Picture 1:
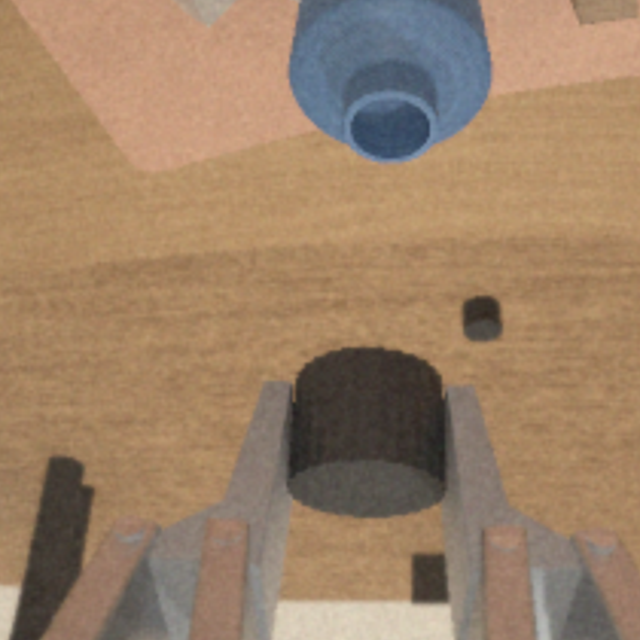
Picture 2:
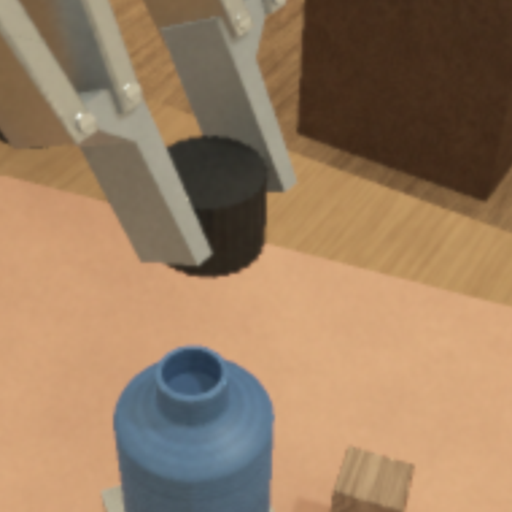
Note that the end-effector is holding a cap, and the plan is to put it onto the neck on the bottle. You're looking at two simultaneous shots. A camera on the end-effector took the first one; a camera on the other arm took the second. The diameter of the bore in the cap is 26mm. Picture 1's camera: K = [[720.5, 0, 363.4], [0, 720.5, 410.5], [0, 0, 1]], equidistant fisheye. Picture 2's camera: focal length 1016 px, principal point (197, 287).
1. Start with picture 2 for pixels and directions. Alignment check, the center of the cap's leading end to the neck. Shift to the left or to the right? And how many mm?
6.5 mm left

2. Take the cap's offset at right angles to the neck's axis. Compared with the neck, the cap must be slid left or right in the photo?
Left

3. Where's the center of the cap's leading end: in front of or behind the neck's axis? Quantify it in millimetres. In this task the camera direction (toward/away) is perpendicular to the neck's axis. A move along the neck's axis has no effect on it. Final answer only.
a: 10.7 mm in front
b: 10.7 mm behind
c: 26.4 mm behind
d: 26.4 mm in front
a
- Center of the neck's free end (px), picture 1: (390, 129)
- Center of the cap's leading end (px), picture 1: (369, 386)
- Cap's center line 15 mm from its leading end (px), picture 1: (367, 452)
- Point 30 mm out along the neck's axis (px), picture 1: (390, 215)
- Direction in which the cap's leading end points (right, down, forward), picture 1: [0.02, -0.88, 0.47]
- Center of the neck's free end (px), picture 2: (191, 371)
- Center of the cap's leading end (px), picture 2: (209, 239)
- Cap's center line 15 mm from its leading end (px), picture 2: (208, 196)
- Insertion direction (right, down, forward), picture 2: [0.02, 0.71, 0.70]
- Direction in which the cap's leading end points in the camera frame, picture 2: [0.02, 0.71, 0.70]
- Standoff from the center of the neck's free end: 67.0 mm
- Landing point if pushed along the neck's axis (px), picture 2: (212, 396)
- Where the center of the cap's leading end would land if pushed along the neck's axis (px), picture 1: (374, 163)
